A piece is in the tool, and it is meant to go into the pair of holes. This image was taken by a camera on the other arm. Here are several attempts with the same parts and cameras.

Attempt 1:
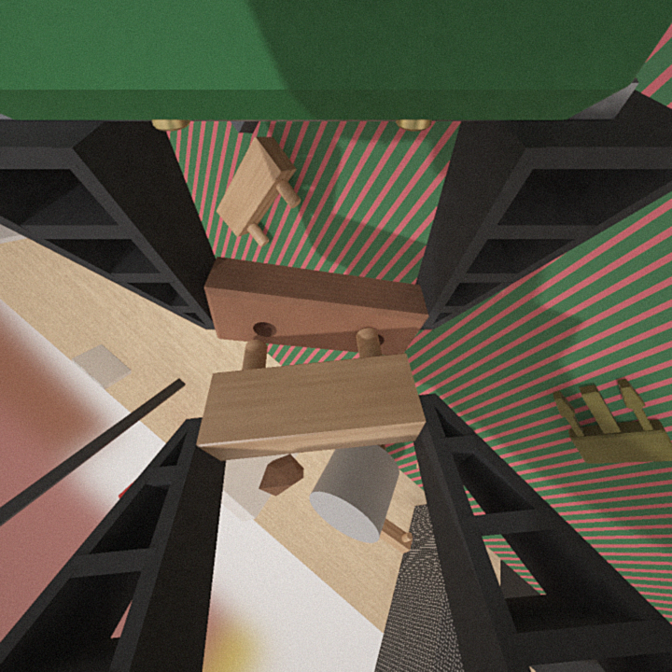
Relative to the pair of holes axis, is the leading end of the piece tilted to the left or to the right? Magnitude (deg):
left, 4°

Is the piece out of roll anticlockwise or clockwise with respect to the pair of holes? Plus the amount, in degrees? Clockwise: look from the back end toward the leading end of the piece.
anticlockwise, 14°

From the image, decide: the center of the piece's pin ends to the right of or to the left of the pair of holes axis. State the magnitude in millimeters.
left, 3 mm
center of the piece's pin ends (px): (311, 339)
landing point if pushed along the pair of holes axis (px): (311, 335)
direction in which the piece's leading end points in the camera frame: [-0.08, -0.79, 0.61]

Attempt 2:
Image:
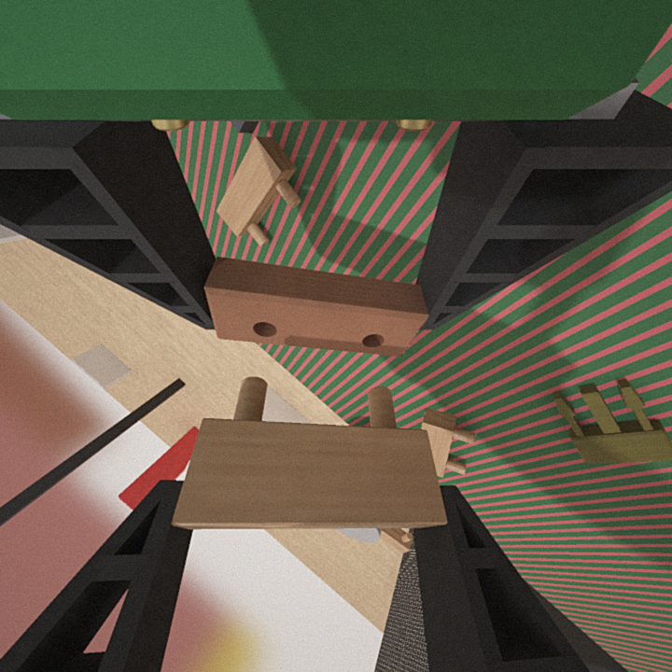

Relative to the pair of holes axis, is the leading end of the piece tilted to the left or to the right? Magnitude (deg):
0°

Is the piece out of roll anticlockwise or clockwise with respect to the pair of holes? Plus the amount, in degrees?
0°

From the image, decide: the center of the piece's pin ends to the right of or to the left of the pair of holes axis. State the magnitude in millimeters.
0 mm
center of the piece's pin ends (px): (319, 386)
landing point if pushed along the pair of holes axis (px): (320, 335)
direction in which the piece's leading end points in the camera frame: [-0.01, -0.79, 0.61]

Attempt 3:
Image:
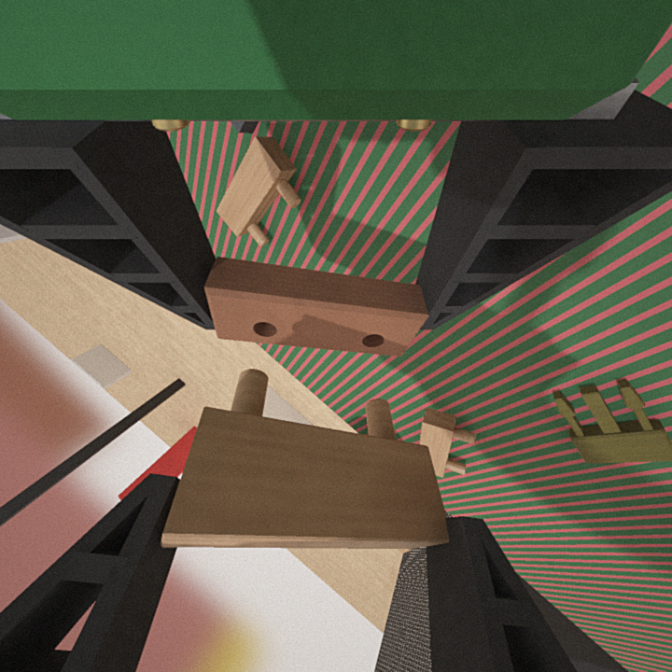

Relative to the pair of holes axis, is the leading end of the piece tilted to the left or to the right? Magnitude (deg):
left, 1°

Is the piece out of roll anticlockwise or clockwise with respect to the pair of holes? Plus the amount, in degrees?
clockwise, 16°

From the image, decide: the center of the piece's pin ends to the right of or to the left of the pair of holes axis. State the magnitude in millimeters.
right, 1 mm
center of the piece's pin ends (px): (321, 390)
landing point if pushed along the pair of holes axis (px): (322, 328)
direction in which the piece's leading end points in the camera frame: [-0.03, -0.74, 0.67]

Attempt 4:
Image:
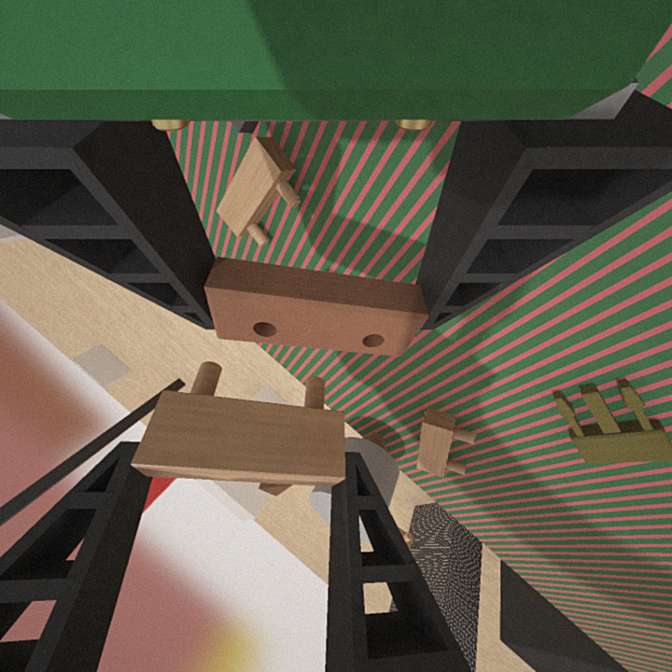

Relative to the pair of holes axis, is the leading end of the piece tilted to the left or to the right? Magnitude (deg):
right, 1°

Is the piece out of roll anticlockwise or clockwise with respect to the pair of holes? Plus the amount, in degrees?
clockwise, 5°

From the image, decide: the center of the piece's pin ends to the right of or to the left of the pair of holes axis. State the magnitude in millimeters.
left, 19 mm
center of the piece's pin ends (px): (265, 373)
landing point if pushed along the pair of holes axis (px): (268, 357)
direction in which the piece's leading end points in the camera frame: [0.01, -0.79, 0.61]

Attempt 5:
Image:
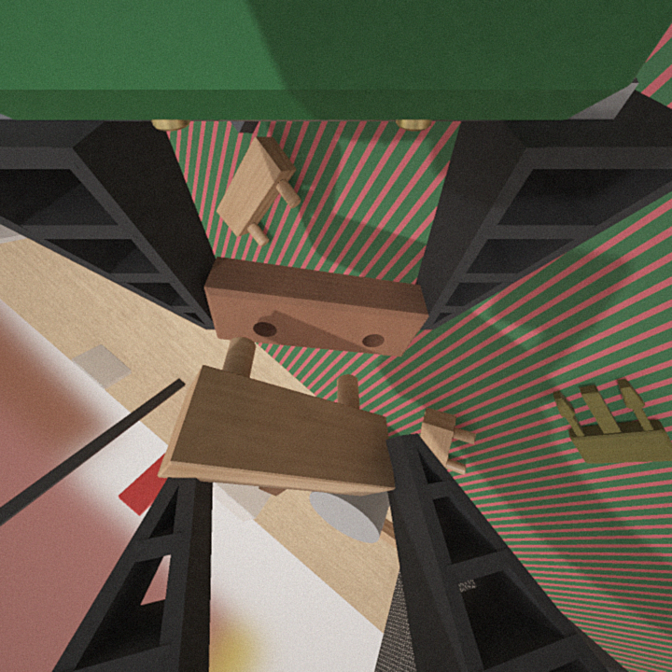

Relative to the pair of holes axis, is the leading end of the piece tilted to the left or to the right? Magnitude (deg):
0°

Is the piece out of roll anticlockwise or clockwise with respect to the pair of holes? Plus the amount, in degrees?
clockwise, 25°

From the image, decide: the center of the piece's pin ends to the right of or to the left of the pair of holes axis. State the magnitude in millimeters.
left, 6 mm
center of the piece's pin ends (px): (300, 362)
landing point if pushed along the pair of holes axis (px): (302, 335)
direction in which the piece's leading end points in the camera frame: [-0.01, -0.79, 0.61]

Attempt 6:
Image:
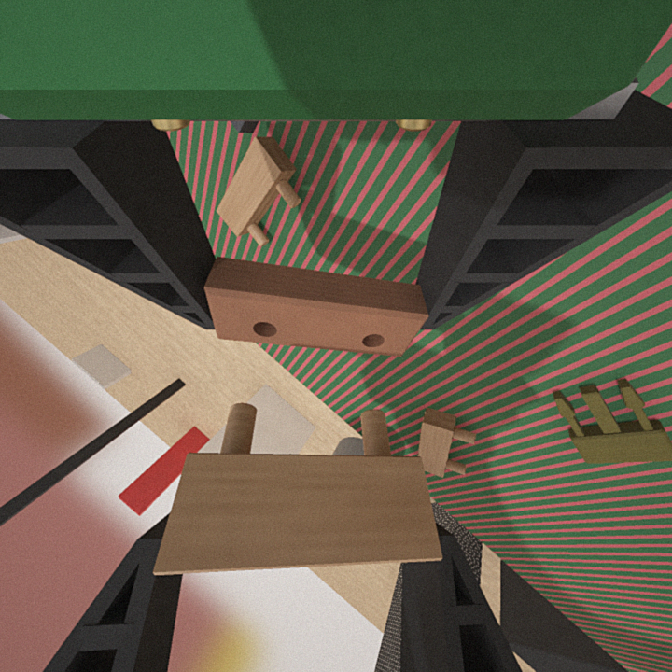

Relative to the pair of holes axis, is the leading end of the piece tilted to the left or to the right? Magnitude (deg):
left, 1°

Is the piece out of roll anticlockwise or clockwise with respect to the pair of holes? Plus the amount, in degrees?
0°

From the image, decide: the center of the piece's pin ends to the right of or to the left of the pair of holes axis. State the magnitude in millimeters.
left, 2 mm
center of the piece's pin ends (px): (310, 410)
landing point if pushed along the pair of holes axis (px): (314, 339)
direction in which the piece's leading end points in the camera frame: [-0.03, -0.79, 0.61]

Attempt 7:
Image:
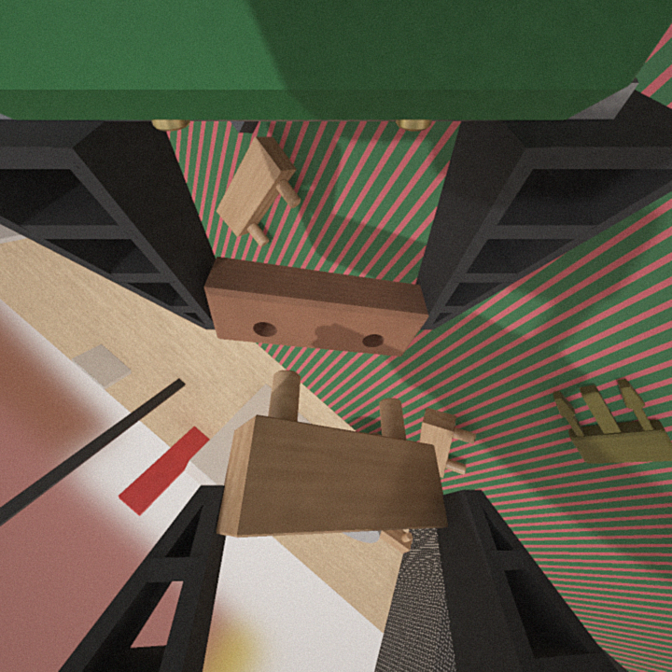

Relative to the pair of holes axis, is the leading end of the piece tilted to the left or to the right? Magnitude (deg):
0°

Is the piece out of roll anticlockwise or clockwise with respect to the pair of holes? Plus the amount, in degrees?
clockwise, 23°

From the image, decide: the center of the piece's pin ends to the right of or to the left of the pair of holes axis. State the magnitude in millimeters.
right, 8 mm
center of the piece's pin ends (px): (344, 389)
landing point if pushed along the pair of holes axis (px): (342, 336)
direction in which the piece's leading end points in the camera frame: [0.00, -0.84, 0.54]

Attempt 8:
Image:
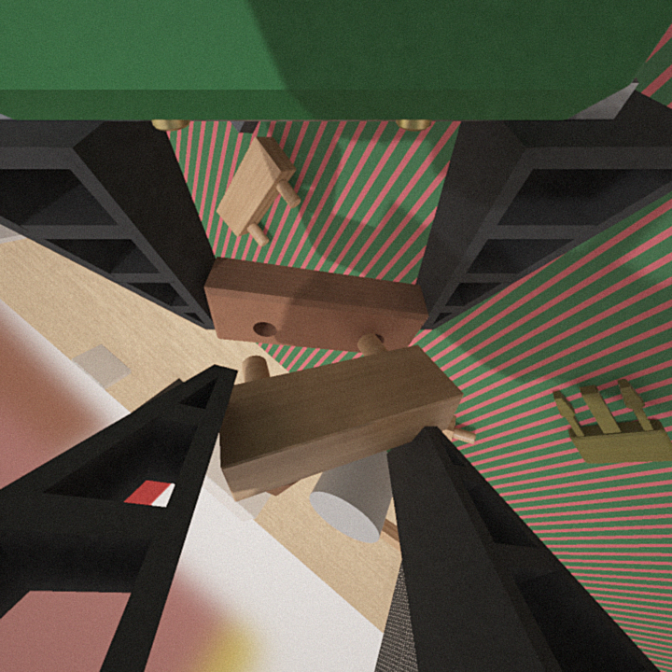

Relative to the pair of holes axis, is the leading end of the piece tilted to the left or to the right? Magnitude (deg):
left, 18°

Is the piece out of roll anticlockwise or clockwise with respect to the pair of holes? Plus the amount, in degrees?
anticlockwise, 5°

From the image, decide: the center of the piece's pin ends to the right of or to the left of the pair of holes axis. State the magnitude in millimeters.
left, 2 mm
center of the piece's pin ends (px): (314, 351)
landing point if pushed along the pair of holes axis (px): (314, 332)
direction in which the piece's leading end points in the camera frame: [-0.35, -0.58, 0.74]
